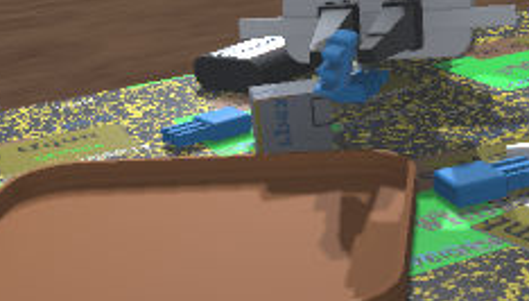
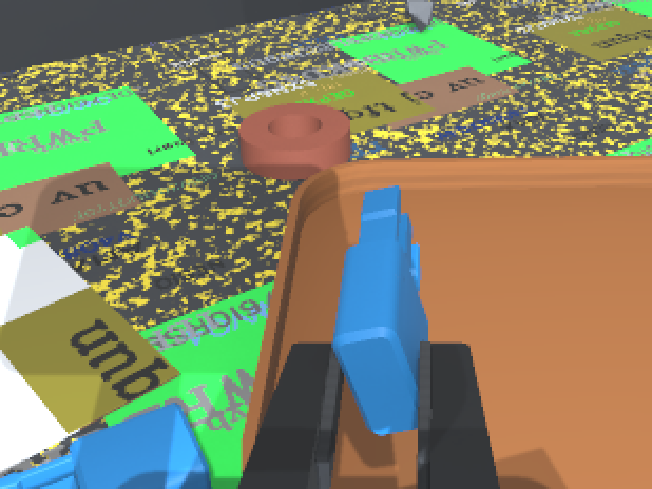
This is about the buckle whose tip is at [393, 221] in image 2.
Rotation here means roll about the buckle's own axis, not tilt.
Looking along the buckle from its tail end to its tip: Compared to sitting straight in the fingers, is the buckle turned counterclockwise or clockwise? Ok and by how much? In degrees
15 degrees counterclockwise

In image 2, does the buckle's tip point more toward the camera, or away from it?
Away

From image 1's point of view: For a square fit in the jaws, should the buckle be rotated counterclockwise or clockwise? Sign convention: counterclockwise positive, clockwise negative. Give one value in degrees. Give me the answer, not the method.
15
